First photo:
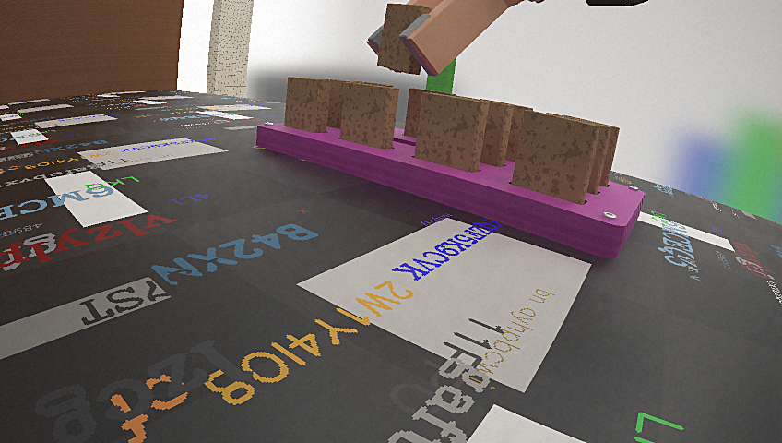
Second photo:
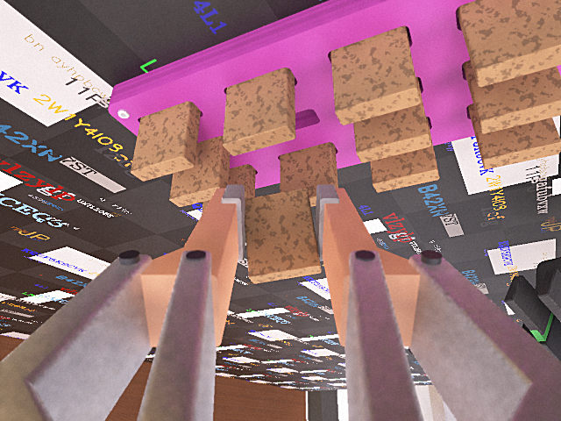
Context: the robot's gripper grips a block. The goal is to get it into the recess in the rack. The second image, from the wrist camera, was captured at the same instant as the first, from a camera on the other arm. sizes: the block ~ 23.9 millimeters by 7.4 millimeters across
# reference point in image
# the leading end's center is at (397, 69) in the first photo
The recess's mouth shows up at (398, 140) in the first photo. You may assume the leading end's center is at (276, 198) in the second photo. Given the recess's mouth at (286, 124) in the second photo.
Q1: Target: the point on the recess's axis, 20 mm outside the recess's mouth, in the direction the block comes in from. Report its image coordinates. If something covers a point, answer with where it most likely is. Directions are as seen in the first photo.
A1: (404, 96)

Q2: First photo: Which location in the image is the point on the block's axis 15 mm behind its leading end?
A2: (403, 37)

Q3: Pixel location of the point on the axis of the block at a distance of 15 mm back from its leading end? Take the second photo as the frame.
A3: (280, 235)

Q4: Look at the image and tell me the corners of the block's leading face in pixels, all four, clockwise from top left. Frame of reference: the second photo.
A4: (242, 199), (307, 187), (309, 197), (247, 208)

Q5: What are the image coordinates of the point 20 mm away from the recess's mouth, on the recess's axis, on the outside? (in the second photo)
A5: (286, 166)

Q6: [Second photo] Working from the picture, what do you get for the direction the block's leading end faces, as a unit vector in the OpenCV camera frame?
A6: [-0.11, -0.88, 0.46]

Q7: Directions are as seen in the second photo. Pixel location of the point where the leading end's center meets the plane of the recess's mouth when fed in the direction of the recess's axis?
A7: (276, 129)

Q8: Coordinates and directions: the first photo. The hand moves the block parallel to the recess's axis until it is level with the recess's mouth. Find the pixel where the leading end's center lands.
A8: (389, 138)

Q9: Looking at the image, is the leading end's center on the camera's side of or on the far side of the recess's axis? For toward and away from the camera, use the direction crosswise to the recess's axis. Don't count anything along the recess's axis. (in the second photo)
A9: Far side

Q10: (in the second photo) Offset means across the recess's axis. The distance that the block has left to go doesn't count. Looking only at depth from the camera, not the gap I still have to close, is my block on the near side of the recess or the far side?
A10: It's on the far side.

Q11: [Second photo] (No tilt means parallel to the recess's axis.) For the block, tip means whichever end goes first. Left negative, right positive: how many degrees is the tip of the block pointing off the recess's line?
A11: -6°

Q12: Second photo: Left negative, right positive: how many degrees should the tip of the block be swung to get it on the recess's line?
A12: 6°

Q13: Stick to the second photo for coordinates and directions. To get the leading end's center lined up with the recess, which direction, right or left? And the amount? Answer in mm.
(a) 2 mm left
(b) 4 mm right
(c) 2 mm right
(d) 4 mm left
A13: b

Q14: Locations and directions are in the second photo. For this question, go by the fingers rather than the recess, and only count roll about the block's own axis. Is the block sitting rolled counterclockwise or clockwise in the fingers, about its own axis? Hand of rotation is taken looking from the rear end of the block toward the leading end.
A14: Counterclockwise

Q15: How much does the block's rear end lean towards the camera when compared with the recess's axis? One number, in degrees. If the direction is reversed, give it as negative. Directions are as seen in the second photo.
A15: 0

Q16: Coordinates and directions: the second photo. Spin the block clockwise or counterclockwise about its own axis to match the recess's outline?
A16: Counterclockwise
